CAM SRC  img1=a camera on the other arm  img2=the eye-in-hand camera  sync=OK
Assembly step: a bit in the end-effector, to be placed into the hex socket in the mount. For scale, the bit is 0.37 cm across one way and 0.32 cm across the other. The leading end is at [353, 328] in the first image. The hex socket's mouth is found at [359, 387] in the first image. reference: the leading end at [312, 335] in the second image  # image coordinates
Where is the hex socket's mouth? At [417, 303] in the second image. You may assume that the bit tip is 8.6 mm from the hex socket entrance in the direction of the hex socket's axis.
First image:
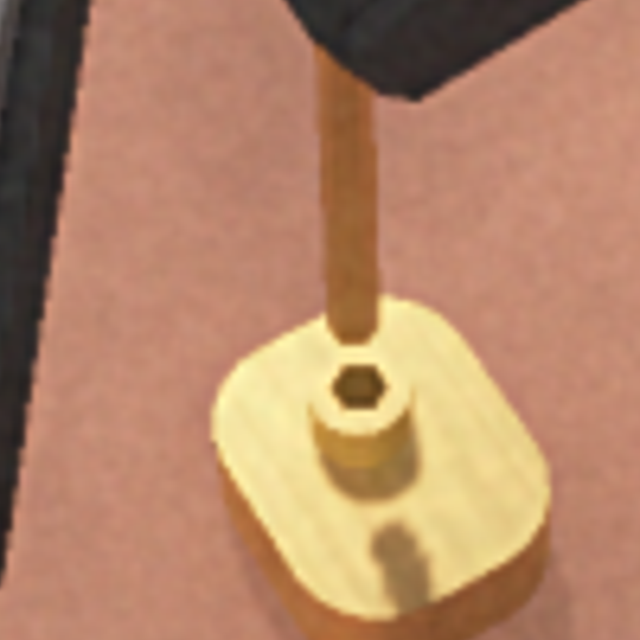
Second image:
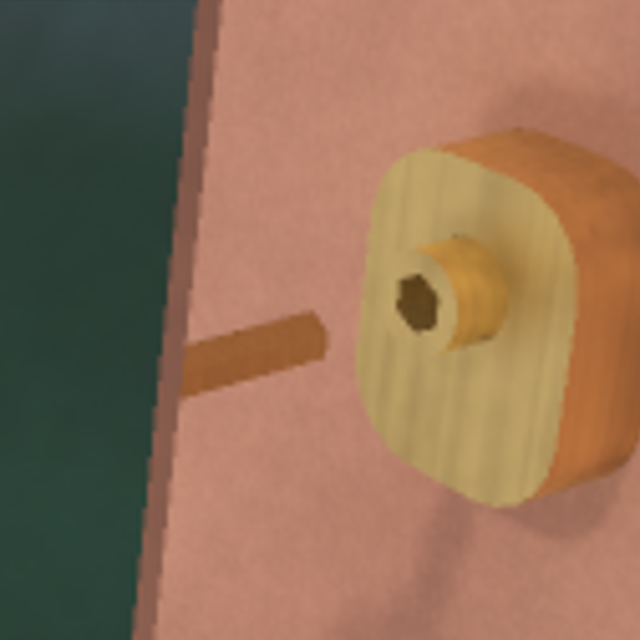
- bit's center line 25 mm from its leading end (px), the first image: [346, 112]
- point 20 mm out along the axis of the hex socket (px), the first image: [348, 226]
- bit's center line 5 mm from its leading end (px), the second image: [254, 352]
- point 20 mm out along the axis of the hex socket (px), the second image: [179, 366]
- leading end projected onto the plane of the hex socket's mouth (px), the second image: [412, 308]
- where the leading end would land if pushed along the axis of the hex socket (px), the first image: [358, 395]

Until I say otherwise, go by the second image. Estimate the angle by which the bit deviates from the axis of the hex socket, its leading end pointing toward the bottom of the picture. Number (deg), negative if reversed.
-1

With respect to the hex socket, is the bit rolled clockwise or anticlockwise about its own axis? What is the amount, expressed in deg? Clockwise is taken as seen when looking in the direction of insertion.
Can't tell exactly from this view: probably between 22 deg clockwise and 9 deg anticlockwise. A closer look or another angle would help.

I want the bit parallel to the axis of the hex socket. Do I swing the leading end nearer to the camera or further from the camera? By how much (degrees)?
nearer, 1 deg

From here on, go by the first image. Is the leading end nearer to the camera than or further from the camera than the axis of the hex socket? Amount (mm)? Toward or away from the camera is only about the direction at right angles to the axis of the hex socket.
nearer, 1 mm

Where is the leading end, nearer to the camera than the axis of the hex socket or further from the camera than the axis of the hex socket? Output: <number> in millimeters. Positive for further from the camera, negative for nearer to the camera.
-1
